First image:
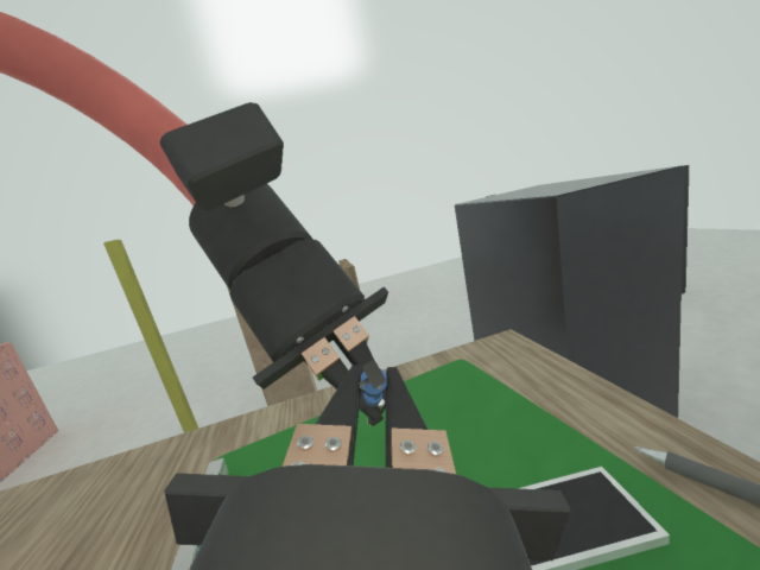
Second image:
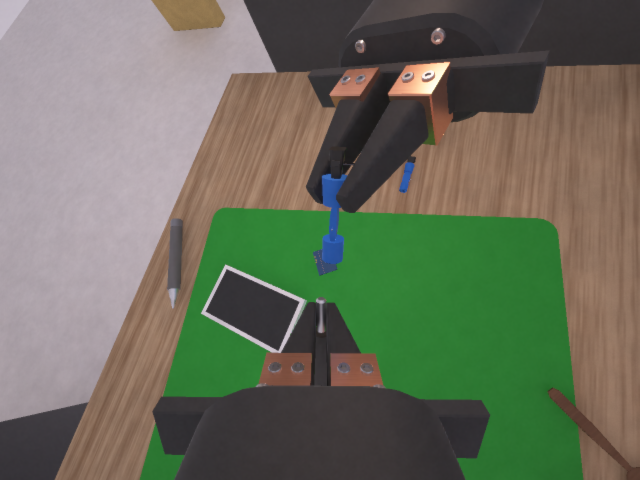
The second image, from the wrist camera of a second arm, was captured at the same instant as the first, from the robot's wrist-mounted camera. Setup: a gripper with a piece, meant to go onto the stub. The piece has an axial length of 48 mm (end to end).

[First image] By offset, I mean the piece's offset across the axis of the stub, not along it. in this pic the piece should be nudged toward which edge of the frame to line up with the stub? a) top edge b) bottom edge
a

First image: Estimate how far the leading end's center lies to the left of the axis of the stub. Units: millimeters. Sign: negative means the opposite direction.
5.6

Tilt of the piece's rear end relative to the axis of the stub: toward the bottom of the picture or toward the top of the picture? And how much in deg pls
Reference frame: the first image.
0.2° up

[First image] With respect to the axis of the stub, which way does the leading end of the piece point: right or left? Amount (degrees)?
2.5° right

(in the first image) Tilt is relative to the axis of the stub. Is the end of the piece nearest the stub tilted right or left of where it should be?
right
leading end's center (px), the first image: [373, 397]
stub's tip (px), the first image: [380, 402]
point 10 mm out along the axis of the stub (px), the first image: [381, 399]
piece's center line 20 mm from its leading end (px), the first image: [373, 389]
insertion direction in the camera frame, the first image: [-0.07, 0.49, 0.87]
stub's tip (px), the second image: [321, 298]
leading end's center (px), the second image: [332, 259]
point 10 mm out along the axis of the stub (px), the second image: [320, 281]
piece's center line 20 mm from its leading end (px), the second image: [334, 218]
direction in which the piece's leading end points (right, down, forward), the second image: [-0.02, 0.90, 0.44]
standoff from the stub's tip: 23.7 mm
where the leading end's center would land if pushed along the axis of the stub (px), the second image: [331, 301]
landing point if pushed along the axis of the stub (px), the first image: [370, 404]

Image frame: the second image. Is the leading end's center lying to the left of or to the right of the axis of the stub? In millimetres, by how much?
5.4 mm right

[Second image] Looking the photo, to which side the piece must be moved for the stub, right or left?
Left
